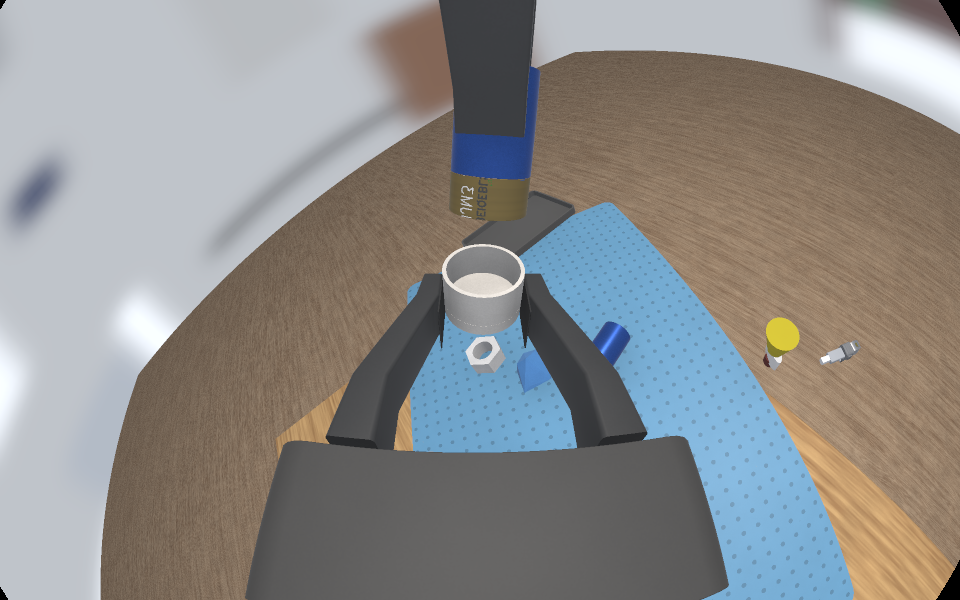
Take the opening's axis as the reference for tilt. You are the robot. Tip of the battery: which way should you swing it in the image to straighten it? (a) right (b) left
a
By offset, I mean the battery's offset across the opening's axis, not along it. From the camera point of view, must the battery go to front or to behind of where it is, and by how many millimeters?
To front, 2.4 mm
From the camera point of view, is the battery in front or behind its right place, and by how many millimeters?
Behind, 2.4 mm
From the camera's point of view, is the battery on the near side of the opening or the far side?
The far side.
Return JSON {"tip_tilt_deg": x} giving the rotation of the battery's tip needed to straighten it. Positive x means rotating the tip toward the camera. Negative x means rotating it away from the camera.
{"tip_tilt_deg": -16.2}
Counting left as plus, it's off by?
-1.1 mm
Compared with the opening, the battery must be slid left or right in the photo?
Left
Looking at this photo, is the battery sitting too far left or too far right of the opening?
It's sitting too far right.
